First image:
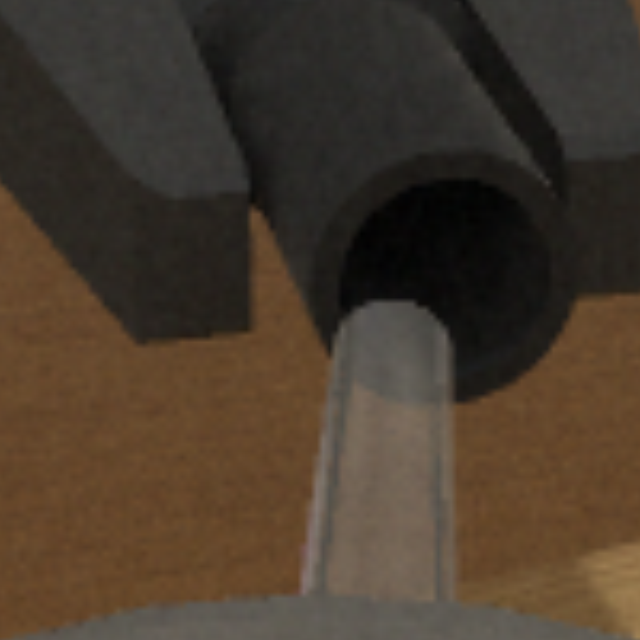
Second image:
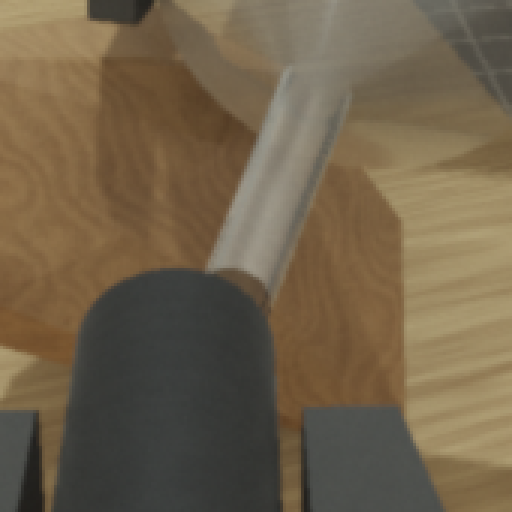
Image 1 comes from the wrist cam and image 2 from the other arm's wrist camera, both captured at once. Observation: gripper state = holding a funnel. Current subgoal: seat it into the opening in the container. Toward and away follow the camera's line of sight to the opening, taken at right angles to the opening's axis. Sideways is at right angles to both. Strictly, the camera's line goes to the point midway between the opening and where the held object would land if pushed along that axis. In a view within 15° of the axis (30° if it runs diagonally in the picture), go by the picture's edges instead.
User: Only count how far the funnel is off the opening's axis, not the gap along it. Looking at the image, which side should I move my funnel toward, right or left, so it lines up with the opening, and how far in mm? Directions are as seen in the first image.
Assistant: Right, 5 mm
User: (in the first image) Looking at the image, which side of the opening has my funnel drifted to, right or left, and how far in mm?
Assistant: Left, 5 mm
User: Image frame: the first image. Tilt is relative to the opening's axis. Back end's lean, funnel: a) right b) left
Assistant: b
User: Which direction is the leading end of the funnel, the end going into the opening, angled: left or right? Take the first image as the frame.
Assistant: right
